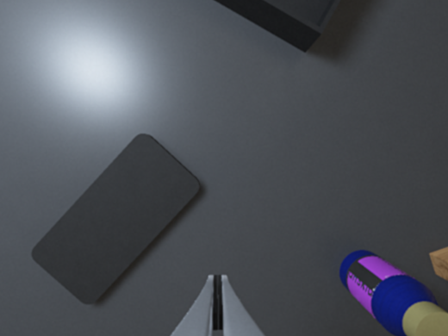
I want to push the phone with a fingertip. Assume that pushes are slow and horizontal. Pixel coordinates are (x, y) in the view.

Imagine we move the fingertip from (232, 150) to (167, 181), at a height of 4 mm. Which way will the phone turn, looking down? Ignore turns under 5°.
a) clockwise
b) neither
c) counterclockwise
b
